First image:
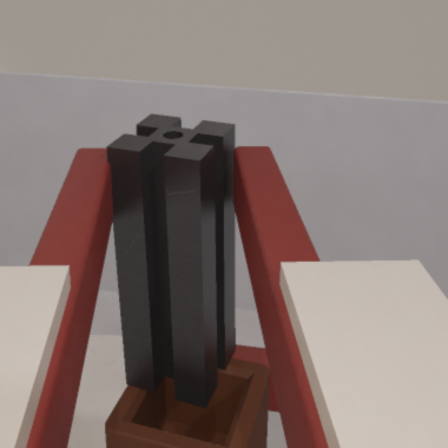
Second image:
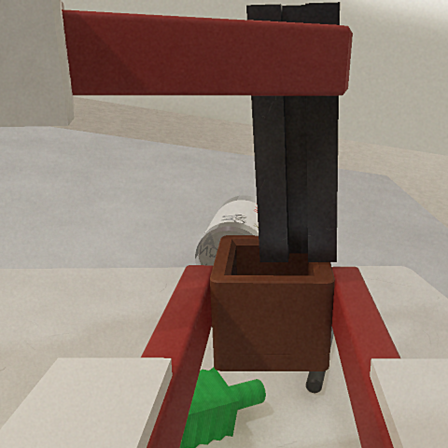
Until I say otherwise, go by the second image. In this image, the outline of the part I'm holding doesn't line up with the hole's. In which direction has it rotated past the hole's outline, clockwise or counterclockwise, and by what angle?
Clockwise, 5°.

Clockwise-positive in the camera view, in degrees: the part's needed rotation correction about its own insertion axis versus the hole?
-5°

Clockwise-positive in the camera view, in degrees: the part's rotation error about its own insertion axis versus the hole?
5°

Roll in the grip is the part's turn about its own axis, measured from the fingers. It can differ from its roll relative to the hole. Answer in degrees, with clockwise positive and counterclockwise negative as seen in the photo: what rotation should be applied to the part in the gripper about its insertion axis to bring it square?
-25°

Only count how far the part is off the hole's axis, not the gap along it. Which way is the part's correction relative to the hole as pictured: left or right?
Left

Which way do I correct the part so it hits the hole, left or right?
left

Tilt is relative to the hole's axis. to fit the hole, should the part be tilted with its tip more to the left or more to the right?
left

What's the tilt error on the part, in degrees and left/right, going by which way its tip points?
3° right

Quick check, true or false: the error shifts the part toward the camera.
False

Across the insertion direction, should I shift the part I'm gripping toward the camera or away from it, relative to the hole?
I should shift it toward the camera.
